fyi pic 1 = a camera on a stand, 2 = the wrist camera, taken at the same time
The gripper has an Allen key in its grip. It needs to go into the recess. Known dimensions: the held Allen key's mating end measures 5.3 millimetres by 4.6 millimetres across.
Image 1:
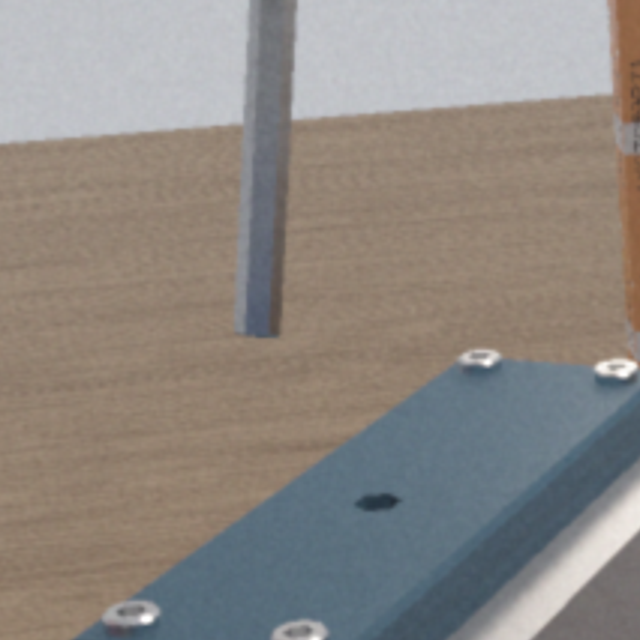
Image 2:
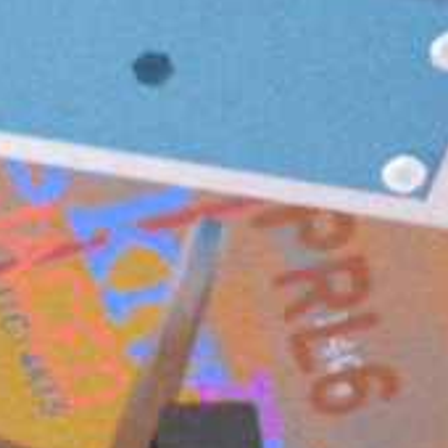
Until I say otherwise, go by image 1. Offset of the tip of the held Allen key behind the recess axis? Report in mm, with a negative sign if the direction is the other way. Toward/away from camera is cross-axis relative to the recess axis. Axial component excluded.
-2.8
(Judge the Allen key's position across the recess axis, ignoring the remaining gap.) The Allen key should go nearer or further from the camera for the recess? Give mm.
Further, 2.8 mm.
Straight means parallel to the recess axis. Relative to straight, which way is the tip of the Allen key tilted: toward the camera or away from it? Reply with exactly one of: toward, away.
toward
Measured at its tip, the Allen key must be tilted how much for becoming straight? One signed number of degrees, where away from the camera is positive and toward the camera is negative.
+13°
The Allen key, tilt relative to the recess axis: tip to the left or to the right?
left
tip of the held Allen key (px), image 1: x=257, y=335
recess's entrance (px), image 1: x=377, y=502
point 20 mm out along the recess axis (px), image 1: x=360, y=344
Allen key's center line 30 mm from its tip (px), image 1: x=269, y=70
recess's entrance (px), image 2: x=152, y=68
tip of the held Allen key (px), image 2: x=209, y=231
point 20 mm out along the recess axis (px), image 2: x=160, y=153
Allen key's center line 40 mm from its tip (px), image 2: x=143, y=423
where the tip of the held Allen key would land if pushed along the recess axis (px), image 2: x=196, y=130
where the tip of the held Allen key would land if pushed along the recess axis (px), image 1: x=280, y=521
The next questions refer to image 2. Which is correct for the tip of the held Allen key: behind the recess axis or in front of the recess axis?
behind
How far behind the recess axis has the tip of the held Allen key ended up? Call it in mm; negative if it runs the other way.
10.8
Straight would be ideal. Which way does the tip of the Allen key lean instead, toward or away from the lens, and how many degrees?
Away from the lens, 7°
